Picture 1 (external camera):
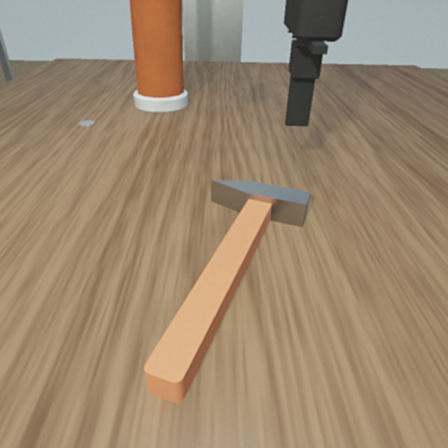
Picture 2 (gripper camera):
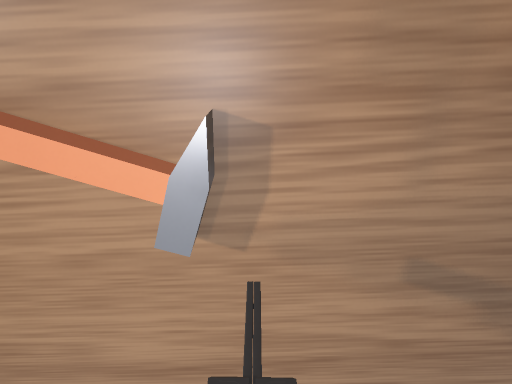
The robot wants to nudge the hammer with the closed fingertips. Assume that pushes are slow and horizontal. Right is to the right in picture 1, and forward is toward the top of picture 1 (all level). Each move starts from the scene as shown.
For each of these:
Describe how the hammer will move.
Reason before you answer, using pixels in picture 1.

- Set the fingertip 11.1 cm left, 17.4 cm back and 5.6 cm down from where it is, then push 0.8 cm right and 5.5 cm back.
Center of mass: [262, 208]
Path: [148, 309] to [145, 396]
Looking along the push, its line passes 9.6 cm right of the center of mass.
The fingertip meets that side 62° from head-on, so it slides along it, and the force ends up near the center of mass.
Answer: It slides along with almost no turn.

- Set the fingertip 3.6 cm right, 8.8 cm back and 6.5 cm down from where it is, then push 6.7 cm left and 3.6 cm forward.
Center of mass: [262, 208]
Path: [347, 239] to [261, 214]
The line of the push goes through the center of mass.
That leaves almost no lever to turn it.
Answer: It slides along with almost no turn.

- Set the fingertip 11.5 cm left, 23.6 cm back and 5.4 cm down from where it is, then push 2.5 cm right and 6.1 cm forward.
Center of mass: [262, 208]
Path: [116, 407] to [182, 308]
Looking along the push, its line passes 0.9 cm left of the center of mass.
The fingertip meets that side 41° from head-on, so it slides along it, and the force ends up near the center of mass.
Answer: It slides along with almost no turn.
